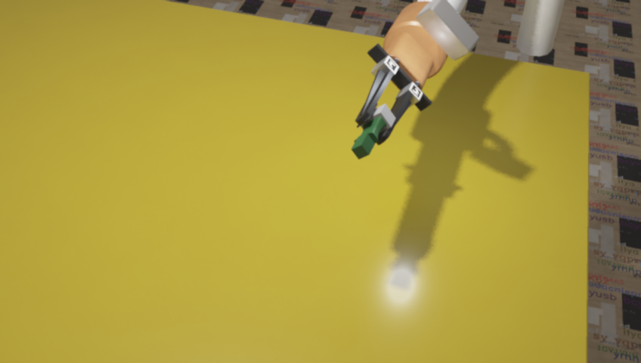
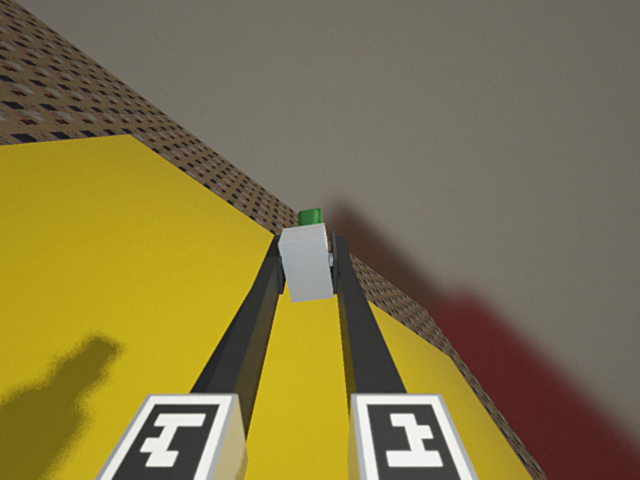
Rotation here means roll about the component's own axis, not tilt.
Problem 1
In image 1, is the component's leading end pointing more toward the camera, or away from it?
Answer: Toward
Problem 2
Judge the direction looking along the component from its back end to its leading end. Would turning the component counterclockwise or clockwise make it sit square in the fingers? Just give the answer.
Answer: Clockwise
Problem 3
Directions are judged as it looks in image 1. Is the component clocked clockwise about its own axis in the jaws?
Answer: Yes
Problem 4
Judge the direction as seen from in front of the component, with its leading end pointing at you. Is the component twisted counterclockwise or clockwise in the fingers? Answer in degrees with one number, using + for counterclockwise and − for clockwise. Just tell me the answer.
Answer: -9
